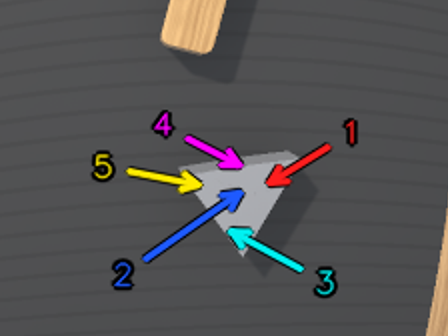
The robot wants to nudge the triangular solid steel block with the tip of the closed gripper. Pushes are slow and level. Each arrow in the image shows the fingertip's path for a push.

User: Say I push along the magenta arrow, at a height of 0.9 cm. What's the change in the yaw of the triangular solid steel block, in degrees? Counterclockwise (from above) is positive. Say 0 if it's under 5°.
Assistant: -13

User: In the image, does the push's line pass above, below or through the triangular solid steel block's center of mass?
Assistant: Above it

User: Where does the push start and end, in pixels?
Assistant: From (187, 138) to (239, 165)
